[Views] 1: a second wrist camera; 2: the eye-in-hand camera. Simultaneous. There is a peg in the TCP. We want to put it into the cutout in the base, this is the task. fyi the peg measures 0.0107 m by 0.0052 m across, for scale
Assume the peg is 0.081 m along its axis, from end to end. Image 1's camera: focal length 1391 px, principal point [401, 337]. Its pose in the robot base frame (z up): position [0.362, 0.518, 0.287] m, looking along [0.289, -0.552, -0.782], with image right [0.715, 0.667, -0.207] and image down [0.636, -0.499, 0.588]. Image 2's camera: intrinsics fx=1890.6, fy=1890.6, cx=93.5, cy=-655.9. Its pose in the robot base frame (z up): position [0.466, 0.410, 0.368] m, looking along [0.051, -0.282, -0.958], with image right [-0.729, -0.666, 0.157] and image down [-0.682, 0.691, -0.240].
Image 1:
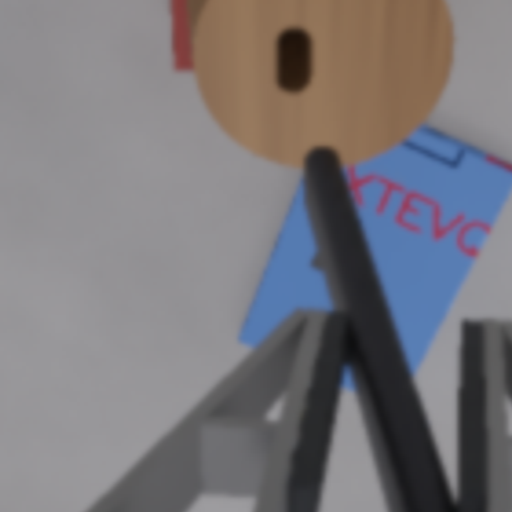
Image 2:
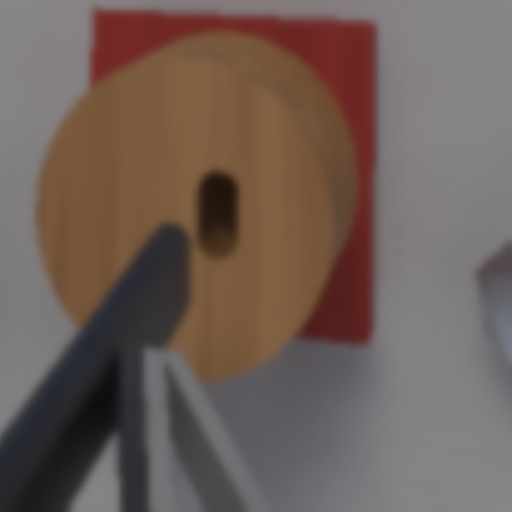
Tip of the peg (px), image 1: [321, 181]
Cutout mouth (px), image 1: [293, 60]
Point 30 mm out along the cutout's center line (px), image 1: [316, 158]
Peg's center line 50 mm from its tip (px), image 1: [385, 393]
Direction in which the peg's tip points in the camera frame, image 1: [-0.18, -0.54, 0.82]
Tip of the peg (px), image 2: [170, 270]
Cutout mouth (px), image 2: [217, 215]
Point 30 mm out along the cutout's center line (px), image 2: [179, 258]
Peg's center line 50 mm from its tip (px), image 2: [66, 427]
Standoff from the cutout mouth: 36 mm
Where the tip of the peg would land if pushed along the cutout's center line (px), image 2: [217, 216]
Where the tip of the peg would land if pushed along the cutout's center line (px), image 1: [293, 59]

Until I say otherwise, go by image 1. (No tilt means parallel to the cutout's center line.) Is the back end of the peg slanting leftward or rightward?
It slants rightward.

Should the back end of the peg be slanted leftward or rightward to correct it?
It should be slanted leftward.

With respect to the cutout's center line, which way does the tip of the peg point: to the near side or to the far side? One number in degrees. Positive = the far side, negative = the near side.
4

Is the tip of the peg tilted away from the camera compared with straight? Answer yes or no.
yes

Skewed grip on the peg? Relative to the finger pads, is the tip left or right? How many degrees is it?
Left, 13°

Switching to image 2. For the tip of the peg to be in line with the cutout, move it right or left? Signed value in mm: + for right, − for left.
0
